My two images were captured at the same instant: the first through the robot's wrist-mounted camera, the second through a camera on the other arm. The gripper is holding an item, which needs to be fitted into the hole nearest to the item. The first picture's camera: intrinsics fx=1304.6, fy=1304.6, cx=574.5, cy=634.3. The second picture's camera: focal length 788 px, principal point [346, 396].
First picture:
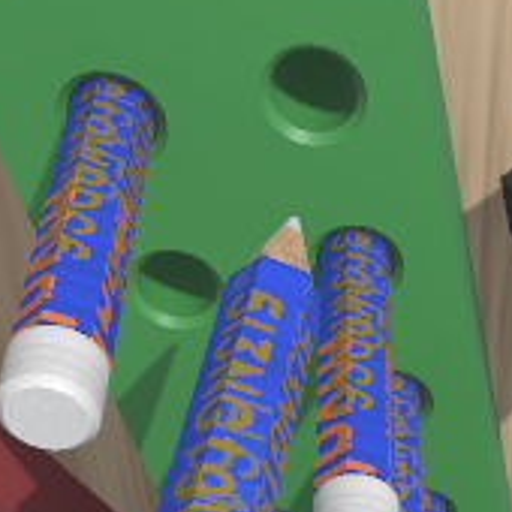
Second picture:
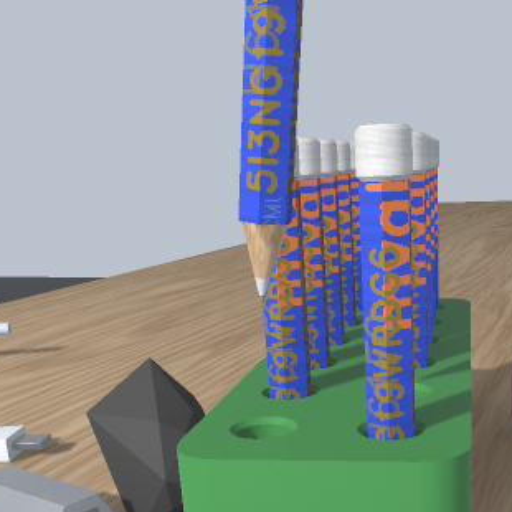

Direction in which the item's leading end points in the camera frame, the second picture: [-0.08, 0.95, 0.31]
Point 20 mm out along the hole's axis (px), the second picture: [255, 332]
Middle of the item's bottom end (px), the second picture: [262, 295]
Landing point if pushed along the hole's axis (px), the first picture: [300, 100]
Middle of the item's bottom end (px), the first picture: [294, 220]
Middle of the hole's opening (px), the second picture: [263, 427]
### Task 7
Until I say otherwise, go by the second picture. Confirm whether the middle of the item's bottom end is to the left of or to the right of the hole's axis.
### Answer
Right
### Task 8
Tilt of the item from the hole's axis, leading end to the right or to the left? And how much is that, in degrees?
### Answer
Left, 6.6 deg
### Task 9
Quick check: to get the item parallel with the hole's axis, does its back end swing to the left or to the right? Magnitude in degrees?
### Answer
Left, 6.6 deg
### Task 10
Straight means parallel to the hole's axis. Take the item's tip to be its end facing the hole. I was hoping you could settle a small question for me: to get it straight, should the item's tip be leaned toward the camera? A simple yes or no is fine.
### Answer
Yes
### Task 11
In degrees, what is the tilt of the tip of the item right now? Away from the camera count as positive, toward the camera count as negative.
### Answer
+2.4°
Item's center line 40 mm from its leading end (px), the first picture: [232, 453]
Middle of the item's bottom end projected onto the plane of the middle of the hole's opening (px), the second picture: [272, 427]
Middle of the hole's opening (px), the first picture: [313, 96]
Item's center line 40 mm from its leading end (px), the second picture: [271, 78]
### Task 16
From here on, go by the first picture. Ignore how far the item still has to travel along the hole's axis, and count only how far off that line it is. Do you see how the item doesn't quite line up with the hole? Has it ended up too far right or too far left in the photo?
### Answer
It's ended up too far left.
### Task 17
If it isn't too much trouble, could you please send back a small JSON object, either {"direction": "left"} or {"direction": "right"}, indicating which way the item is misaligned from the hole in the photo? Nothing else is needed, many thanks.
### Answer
{"direction": "left"}
